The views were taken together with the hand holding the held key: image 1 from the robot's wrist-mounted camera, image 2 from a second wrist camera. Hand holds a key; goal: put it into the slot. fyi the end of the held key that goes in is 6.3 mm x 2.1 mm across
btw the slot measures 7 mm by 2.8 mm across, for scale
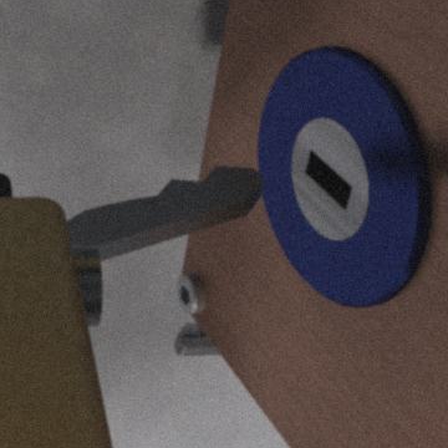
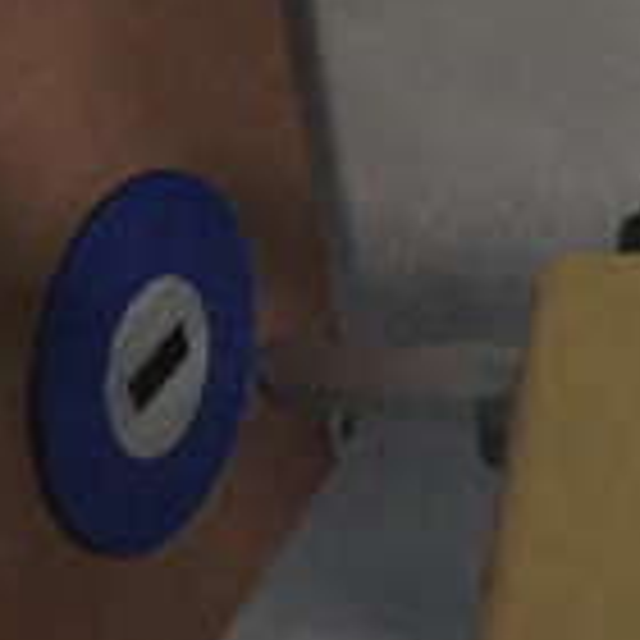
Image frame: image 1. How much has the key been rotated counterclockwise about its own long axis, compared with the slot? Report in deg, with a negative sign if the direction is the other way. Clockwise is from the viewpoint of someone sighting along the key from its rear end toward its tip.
0
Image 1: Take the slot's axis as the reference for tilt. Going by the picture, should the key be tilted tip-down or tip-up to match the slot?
tip-down
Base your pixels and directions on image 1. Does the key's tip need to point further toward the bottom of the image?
Yes
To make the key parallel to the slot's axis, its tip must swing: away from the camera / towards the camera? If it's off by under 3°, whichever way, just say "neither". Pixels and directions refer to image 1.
Away
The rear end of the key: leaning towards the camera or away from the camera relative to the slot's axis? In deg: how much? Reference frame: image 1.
Away, 5°
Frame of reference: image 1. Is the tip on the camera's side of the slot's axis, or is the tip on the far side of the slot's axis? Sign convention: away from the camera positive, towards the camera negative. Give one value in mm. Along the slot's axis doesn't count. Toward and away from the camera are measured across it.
2
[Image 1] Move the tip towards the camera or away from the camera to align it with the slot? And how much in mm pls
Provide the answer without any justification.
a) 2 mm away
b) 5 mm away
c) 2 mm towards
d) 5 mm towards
c
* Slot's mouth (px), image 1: [328, 179]
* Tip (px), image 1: [258, 181]
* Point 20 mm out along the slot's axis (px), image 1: [145, 213]
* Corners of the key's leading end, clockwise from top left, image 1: [253, 168], [263, 178], [262, 194], [252, 184]
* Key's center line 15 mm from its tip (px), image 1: [118, 224]
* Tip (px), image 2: [257, 364]
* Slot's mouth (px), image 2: [158, 367]
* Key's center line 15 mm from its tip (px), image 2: [458, 377]
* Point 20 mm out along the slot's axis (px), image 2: [426, 422]
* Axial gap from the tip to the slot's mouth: 7 mm
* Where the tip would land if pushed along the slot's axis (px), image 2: [173, 347]
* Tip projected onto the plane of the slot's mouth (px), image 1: [316, 170]
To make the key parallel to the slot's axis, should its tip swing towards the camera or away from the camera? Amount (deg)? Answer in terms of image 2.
Towards, 5°
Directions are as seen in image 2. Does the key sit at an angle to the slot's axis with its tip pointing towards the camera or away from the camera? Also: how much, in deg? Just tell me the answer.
Away, 5°
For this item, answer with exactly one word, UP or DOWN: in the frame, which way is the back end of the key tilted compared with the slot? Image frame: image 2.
UP
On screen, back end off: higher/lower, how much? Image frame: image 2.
Higher, 6°
